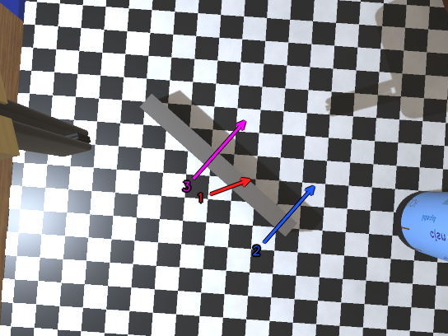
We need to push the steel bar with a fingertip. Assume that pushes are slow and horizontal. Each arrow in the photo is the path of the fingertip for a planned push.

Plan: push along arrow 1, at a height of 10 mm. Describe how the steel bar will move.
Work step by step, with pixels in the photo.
The push goes from (210, 194) to (248, 180).
In the photo, it goes mostly right.
The center of mass is at (218, 165).
The push's line passes below the center of mass.
Pushing right, below the center of mass, turns it counterclockwise.
Answer: It slides, and turns counterclockwise by about 15° (seen from above).
